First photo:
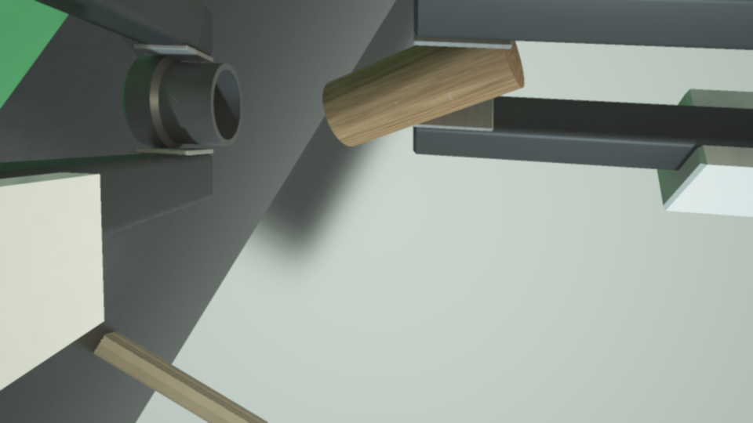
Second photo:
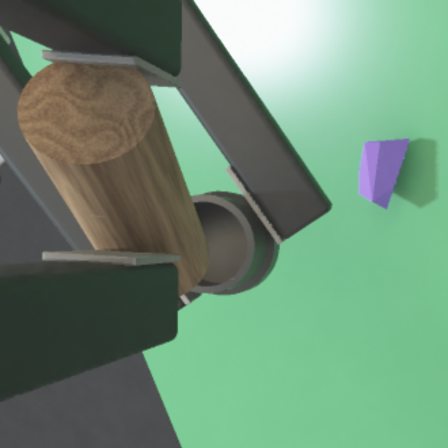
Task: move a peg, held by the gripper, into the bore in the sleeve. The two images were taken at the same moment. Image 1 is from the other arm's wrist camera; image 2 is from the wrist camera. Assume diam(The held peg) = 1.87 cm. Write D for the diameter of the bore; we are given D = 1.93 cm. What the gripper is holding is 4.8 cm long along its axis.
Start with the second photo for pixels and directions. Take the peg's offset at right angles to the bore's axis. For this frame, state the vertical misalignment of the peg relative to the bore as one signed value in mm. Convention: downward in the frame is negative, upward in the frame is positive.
-2.1 mm
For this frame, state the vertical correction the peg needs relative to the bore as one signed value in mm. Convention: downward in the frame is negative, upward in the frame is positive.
+2.1 mm
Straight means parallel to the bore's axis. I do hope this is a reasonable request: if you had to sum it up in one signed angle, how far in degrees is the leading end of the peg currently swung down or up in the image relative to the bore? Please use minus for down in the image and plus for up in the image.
-27°
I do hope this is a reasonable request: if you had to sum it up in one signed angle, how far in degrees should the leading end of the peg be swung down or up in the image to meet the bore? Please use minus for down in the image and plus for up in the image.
+27°
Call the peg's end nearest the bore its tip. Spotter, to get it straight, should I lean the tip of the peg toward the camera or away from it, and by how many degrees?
Toward the camera, 8°
